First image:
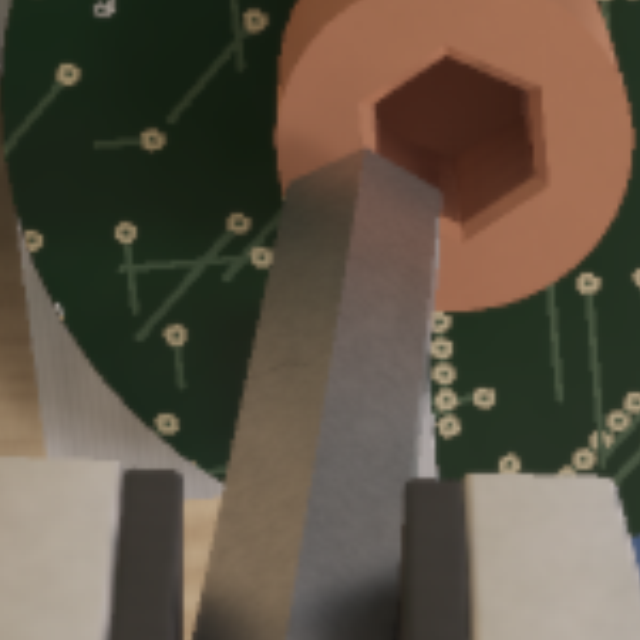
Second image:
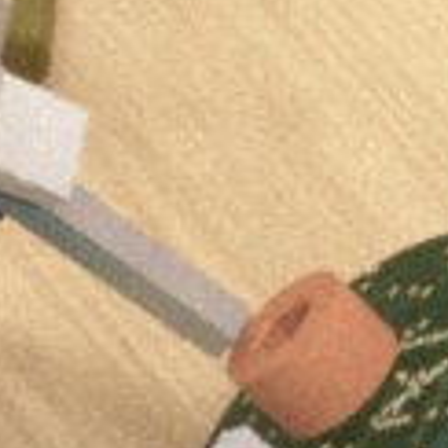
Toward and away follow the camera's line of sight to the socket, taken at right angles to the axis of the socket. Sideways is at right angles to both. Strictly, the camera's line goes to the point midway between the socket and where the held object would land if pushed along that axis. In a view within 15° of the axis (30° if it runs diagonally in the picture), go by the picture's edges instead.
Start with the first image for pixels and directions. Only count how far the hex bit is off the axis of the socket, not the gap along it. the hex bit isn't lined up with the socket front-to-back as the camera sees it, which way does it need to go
forward, toward the camera
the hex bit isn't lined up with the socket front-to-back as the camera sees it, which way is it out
back, away from the camera
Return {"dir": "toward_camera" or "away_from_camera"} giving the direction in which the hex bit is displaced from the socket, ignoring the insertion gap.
{"dir": "away_from_camera"}
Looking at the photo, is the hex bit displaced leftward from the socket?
Yes
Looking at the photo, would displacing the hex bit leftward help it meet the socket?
No
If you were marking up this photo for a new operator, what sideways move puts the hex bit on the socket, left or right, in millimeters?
Right, 5.0 mm
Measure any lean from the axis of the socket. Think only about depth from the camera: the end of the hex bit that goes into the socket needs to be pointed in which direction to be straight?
Away from the camera
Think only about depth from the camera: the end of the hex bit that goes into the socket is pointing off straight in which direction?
Toward the camera
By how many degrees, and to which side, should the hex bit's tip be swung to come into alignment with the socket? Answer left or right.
5 degrees, left
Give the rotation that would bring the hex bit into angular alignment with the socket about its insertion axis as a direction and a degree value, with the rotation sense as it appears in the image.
anticlockwise 7 deg
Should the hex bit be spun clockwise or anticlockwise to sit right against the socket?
anticlockwise
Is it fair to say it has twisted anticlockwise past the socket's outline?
No
